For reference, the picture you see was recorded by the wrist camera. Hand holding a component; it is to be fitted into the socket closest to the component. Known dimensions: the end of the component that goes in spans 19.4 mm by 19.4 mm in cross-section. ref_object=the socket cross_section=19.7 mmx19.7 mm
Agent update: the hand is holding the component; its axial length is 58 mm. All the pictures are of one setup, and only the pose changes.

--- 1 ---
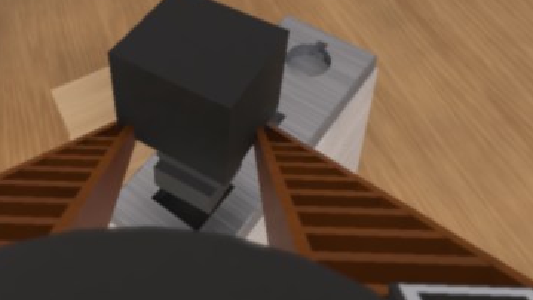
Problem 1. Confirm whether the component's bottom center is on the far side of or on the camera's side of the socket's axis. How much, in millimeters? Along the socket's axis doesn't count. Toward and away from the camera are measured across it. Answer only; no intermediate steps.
2.1 mm to the camera's side

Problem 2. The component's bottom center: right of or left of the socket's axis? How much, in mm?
2.5 mm right

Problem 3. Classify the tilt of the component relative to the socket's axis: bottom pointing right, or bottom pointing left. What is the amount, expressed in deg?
5° left

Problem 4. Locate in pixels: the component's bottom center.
(198, 177)

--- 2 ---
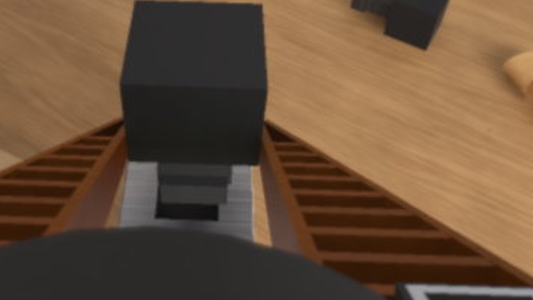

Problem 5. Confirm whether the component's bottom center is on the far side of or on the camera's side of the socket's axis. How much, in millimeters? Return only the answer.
0.3 mm to the far side

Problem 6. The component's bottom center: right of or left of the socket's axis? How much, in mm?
2.2 mm right

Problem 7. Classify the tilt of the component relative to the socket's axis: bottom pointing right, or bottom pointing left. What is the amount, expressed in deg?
0°

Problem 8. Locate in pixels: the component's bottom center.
(195, 177)
